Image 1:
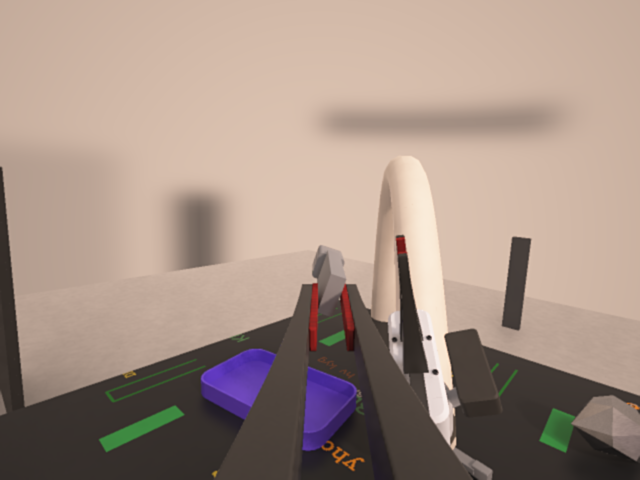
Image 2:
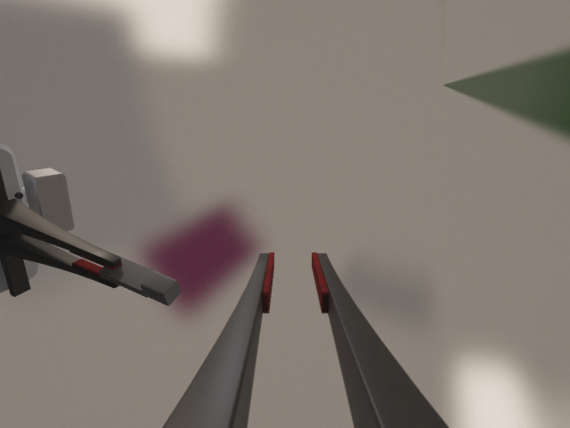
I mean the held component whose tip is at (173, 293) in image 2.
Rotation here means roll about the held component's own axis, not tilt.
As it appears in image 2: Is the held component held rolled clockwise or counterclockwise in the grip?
Counterclockwise

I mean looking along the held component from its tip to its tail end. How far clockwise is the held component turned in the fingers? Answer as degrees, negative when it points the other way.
-19
